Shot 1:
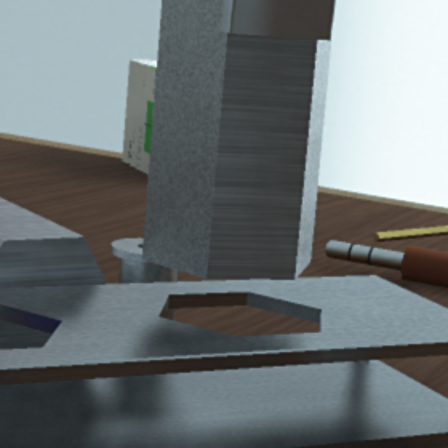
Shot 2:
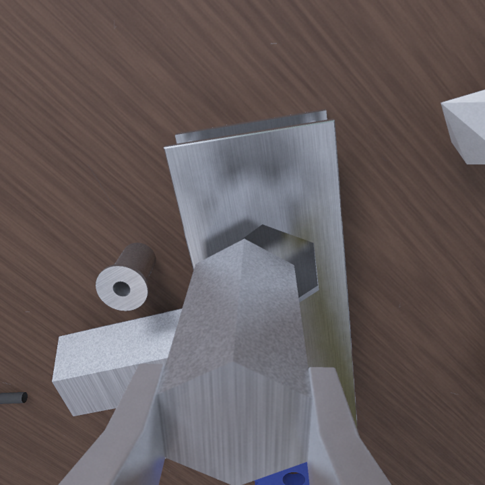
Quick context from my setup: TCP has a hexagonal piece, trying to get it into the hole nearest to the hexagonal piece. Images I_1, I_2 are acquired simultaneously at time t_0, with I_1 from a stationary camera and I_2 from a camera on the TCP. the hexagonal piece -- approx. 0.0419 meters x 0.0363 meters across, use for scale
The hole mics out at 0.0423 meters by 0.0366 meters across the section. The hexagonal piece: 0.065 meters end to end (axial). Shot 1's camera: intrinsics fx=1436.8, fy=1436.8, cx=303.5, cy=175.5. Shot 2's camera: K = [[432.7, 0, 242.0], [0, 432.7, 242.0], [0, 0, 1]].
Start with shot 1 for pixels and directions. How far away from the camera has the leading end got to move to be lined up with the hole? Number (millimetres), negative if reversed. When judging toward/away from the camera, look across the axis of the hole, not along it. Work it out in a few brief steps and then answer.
Shot 1: leading end at [228, 260], hole at [242, 312]
Shot 2: leading end at [244, 289], hole at [270, 272]
Let g be the gap along the axis, d the offset away from shot 1's camera, and s the offset to the right in shot 1
s ≈ -4.4 mm
In shot 1 it looks 12.0 mm out along the axis: 0.97 g + 0.25 d = 12.0
In shot 2 it looks -9.7 mm across the axis (right is positive): -0.93 d + 0.36 s = -9.7
Solving: g = 10.1 mm, d = 8.7 mm
Answer: -8.7
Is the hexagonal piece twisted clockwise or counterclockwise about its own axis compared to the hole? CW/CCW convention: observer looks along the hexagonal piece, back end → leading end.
clockwise
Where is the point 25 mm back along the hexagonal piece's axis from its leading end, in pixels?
[237, 156]
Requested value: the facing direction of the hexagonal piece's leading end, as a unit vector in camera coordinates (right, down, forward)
[-0.09, 0.98, 0.16]
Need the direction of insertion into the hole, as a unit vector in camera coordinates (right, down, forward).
[-0.09, 0.98, 0.16]
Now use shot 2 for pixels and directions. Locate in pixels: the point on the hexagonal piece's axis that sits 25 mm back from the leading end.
[241, 329]
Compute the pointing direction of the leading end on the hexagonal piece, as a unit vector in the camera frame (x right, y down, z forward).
[0.04, -0.43, 0.90]
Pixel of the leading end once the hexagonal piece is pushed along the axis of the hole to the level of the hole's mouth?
[245, 275]
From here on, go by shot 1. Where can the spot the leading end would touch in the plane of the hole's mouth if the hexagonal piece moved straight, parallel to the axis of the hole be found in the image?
[224, 302]
